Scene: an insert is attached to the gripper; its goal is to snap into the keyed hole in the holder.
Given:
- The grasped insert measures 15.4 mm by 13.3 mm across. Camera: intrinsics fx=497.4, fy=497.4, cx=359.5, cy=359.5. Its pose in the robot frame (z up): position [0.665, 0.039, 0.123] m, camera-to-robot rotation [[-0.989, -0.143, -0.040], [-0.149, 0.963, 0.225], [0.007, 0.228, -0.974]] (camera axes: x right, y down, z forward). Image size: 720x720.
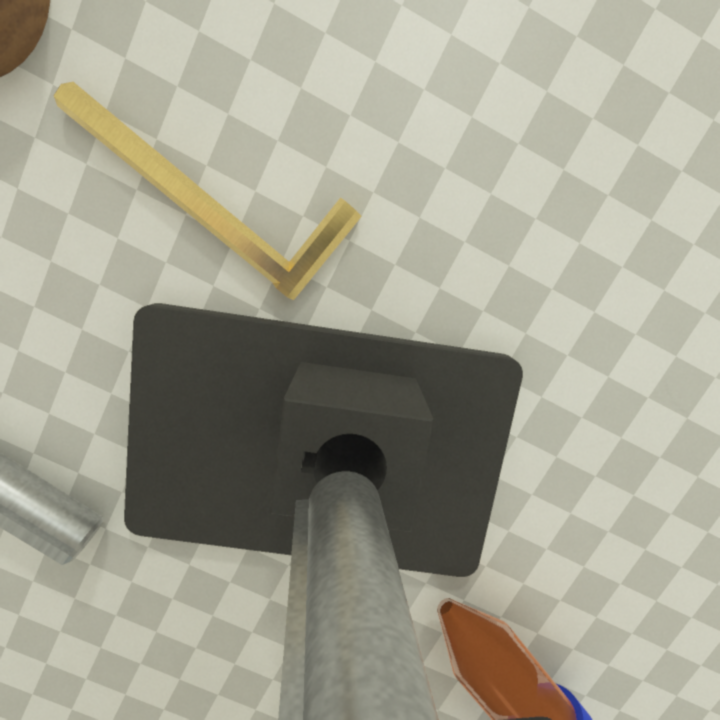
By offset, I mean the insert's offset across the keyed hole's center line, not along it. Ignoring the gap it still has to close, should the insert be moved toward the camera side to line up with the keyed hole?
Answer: Yes
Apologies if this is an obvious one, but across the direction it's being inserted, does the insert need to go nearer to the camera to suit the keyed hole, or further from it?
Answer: nearer
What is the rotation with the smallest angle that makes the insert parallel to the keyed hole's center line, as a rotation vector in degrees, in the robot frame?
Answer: [-2, 4, 0]
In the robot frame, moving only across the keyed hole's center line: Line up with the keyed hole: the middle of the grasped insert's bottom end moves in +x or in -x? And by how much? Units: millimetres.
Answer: 0.3 mm -x
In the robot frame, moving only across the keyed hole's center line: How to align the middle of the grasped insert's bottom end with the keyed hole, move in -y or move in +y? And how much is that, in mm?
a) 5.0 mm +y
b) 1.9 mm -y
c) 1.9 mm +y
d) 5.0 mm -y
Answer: d
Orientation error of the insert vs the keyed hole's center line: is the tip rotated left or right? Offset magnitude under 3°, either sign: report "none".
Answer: Left
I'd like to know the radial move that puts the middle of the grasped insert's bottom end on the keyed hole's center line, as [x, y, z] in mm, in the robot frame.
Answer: [-0.3, -5.0, 0.0]
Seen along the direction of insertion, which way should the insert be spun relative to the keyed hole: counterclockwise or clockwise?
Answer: It should be spun clockwise.
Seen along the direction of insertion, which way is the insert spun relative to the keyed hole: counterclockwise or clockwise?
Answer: It's spun counterclockwise.
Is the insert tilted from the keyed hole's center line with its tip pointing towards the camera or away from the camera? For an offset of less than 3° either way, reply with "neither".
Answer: neither
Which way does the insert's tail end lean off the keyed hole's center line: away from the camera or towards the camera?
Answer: Towards
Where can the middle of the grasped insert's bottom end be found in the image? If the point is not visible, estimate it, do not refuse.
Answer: [344, 502]
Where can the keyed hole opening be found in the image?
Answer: [349, 468]
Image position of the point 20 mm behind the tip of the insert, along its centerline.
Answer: [351, 568]
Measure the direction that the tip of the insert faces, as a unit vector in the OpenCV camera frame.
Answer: [-0.09, -0.20, 0.98]
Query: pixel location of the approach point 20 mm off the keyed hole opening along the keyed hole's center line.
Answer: [348, 525]
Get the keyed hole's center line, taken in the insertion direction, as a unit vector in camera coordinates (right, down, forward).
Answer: [-0.01, -0.23, 0.97]
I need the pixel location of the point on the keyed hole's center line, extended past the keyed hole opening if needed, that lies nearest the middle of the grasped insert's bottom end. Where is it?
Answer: [349, 478]
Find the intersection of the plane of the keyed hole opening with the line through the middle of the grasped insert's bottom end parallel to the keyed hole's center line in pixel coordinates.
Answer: [344, 491]
